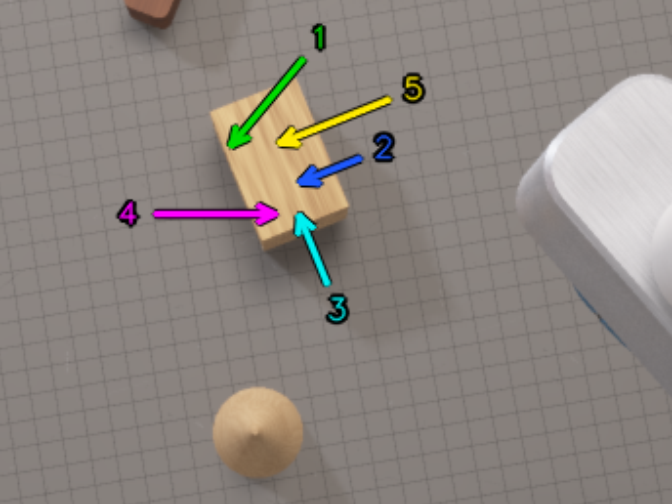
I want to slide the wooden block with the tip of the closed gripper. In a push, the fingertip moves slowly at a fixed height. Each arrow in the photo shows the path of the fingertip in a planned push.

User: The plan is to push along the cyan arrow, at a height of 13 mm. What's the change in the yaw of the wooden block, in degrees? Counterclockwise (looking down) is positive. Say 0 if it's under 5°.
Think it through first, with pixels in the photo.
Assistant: The push goes from [327, 283] to [299, 216].
In the photo, it goes mostly up.
The center of mass is at [279, 166].
The push's line passes through the center of mass.
Pushing up, through the center of mass, slides it with almost no turn.
Answer: 0
